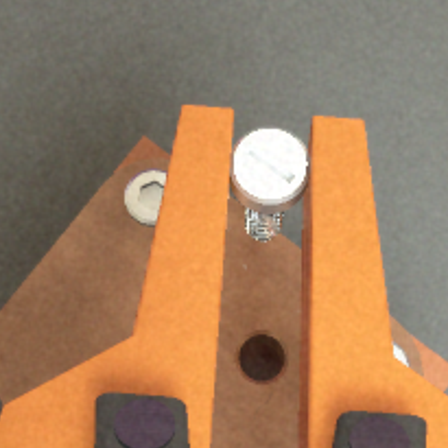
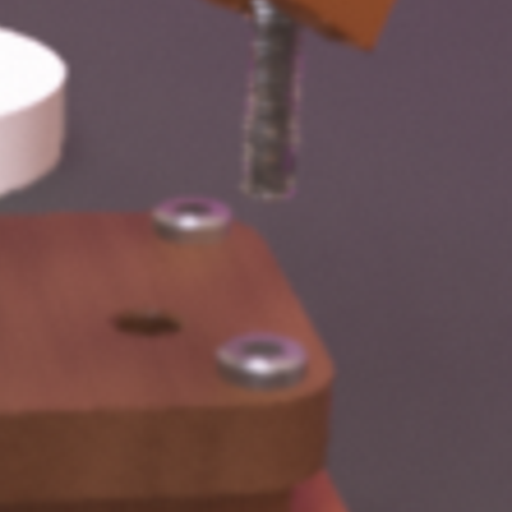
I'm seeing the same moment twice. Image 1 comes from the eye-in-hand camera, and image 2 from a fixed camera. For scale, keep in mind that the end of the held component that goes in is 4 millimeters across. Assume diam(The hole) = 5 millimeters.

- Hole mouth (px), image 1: (262, 357)
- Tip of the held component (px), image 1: (262, 224)
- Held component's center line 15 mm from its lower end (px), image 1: (267, 185)
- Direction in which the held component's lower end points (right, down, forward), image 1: [-0.05, 0.37, 0.93]
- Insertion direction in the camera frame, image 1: [-0.07, 0.34, 0.94]
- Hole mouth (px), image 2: (148, 321)
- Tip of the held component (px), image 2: (268, 193)
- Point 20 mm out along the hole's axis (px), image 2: (157, 55)
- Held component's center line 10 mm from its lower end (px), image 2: (275, 62)
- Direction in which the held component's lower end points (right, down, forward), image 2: [-0.02, 0.89, 0.45]
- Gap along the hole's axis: 7 mm
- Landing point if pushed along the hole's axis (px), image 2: (263, 281)
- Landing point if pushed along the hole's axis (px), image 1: (259, 237)

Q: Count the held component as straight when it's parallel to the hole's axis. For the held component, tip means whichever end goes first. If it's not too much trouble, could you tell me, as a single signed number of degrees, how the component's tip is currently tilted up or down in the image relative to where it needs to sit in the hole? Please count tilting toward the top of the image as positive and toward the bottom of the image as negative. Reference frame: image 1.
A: -1.9°

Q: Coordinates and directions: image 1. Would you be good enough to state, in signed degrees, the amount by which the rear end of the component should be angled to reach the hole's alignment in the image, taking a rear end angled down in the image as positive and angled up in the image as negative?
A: +1.9°

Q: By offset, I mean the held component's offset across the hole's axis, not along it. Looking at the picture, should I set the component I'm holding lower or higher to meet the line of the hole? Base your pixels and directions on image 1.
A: lower

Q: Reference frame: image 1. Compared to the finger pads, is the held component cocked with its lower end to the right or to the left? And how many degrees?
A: 1.6° right

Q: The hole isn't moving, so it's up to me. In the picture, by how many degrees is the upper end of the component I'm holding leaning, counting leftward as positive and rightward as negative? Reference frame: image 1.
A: 1.5°

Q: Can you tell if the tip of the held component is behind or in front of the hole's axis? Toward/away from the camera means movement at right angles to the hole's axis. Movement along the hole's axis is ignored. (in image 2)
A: Behind

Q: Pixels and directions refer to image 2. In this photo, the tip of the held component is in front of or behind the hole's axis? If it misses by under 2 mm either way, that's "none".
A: Behind

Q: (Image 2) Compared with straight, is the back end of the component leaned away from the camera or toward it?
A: Away from the camera
